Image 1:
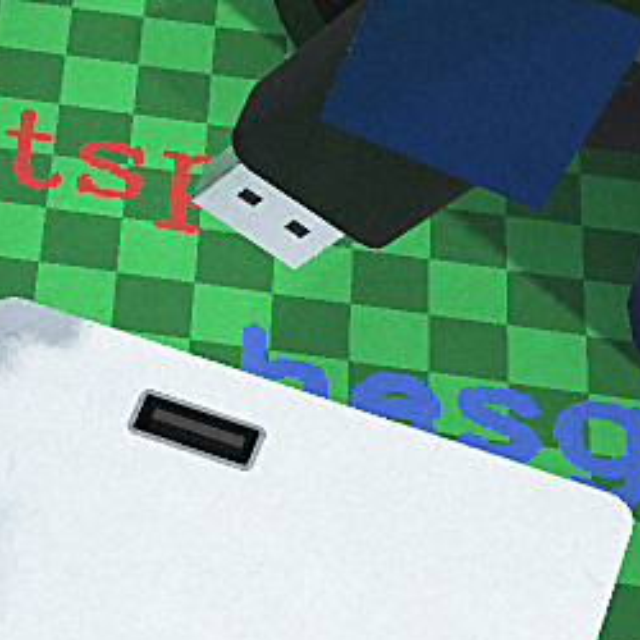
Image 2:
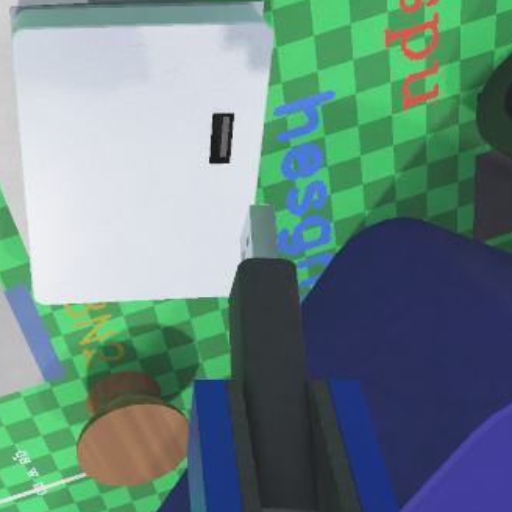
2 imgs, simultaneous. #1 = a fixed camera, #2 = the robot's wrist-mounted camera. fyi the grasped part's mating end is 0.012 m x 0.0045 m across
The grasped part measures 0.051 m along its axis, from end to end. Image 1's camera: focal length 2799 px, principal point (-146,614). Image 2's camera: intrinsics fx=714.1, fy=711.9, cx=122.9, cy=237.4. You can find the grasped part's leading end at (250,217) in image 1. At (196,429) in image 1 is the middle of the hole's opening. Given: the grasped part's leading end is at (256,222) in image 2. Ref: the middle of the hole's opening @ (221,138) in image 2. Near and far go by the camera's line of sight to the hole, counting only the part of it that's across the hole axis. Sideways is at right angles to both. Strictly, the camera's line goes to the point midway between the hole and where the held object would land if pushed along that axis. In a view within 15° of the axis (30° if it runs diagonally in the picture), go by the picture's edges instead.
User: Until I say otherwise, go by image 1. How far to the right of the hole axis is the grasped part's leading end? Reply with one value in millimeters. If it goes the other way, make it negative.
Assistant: +0.9
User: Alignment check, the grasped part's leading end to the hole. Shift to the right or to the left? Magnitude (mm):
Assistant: left, 0.9 mm
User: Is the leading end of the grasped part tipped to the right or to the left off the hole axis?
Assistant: left
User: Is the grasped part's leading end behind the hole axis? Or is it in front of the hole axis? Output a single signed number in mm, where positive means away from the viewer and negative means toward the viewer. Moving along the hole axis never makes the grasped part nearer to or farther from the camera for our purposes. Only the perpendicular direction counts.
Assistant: -0.1
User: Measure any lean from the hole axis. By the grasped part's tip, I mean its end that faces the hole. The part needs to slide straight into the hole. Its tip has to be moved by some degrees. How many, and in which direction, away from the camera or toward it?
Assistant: 11 degrees, toward the camera.
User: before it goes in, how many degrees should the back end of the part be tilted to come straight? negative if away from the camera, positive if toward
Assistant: -11°
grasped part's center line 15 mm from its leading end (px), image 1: (337,153)
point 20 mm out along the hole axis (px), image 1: (221,307)
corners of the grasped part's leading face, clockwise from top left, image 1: (206,163), (311,233), (294,271), (188,201)
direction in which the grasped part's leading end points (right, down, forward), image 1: [-0.38, 0.24, 0.89]
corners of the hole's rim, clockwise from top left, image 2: (212,113), (234,112), (229,163), (208,164)
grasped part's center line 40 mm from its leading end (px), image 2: (270,445)
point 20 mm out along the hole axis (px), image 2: (240,182)
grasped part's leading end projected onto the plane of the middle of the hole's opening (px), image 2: (221,142)
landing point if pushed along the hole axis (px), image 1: (204,432)
